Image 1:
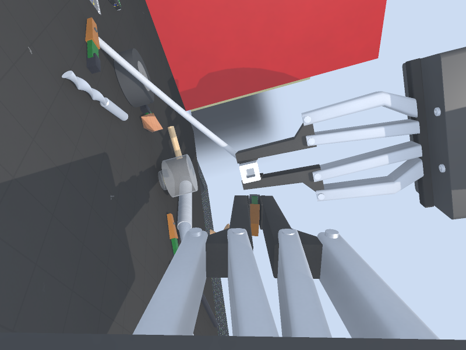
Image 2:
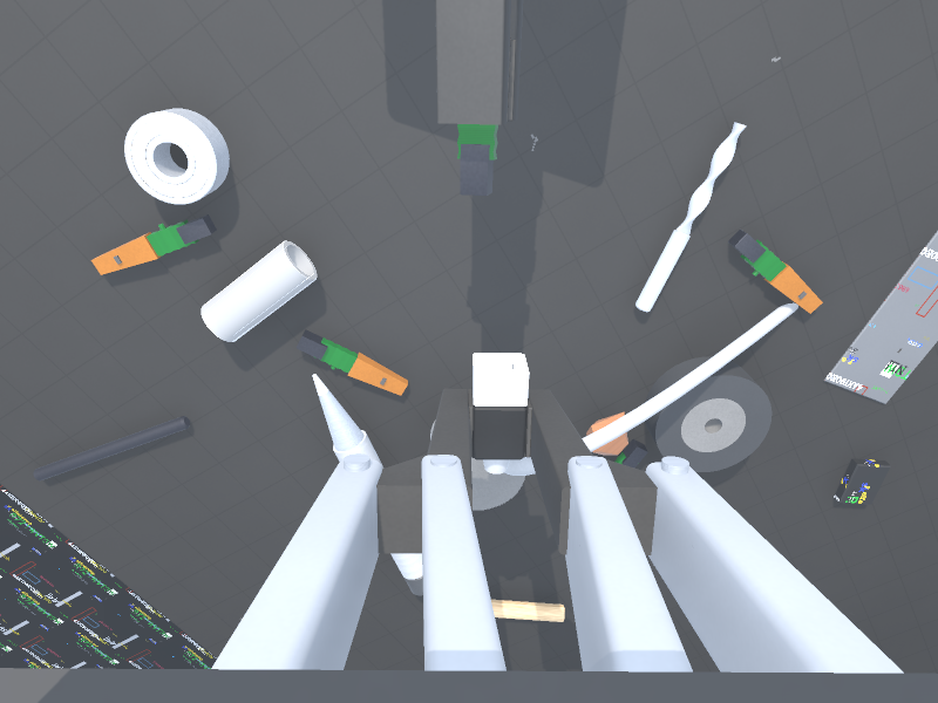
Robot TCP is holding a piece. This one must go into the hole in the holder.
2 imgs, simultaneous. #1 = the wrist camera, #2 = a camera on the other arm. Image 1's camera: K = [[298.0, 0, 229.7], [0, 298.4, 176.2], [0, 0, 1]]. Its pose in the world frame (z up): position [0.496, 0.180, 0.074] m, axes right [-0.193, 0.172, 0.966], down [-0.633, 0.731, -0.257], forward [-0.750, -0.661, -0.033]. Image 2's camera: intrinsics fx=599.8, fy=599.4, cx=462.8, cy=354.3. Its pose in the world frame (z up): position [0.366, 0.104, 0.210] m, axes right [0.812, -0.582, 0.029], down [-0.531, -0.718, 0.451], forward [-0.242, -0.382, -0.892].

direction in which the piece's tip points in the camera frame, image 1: [0.08, -0.23, 0.97]
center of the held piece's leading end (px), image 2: (476, 194)
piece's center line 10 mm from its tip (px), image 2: (477, 145)
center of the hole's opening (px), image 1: (250, 173)
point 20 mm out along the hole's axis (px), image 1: (250, 179)
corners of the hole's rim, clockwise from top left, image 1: (244, 169), (253, 167), (255, 176), (246, 178)
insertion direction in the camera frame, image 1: [0.04, -0.23, 0.97]
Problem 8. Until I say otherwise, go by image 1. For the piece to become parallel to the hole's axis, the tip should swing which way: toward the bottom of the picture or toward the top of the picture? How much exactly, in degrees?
0 degrees
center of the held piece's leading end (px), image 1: (254, 199)
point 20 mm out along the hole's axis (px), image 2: (503, 284)
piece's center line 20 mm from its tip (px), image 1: (254, 210)
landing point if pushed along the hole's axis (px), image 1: (252, 182)
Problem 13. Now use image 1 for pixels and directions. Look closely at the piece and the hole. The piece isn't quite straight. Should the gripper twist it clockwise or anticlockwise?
anticlockwise
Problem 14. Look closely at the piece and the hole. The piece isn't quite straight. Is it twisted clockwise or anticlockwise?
clockwise
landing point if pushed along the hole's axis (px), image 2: (472, 363)
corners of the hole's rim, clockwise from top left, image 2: (486, 358), (512, 358), (514, 369), (487, 369)
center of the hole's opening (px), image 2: (500, 363)
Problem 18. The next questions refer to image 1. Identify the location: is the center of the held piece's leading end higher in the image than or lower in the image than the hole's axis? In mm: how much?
lower, 6.5 mm
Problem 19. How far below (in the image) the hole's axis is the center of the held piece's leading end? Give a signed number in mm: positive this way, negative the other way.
+6.5
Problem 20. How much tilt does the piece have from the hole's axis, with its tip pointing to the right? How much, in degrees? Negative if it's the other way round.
+2
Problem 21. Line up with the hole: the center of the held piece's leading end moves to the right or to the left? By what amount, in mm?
left, 1.5 mm
